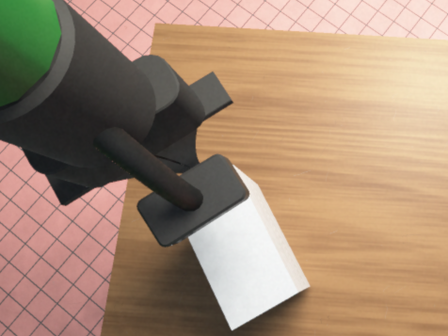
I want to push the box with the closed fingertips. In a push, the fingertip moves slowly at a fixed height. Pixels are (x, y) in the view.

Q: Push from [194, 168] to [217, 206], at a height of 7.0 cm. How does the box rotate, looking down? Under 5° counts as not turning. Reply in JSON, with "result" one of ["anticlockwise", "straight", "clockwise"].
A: {"result": "straight"}

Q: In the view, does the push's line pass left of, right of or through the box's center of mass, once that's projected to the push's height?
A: Through it

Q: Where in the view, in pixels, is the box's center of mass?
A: [246, 246]

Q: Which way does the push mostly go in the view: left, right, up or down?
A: down
